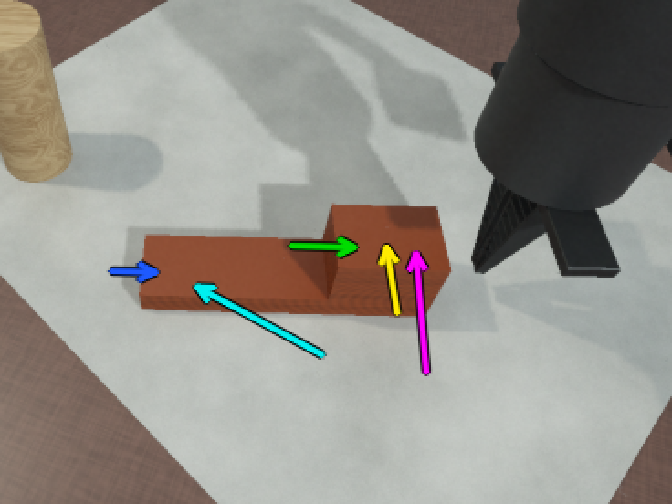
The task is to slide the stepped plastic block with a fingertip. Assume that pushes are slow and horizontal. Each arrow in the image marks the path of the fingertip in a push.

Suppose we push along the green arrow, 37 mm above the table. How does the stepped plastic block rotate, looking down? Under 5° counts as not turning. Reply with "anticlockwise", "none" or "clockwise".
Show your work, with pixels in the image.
The push goes from [291, 245] to [354, 247].
In the image, it goes mostly right.
The center of mass is at [322, 266]. Projected to the push's height, it's at [328, 246].
The push's line passes through the center of mass.
Pushing right, through the center of mass, slides it with almost no turn.
Answer: none
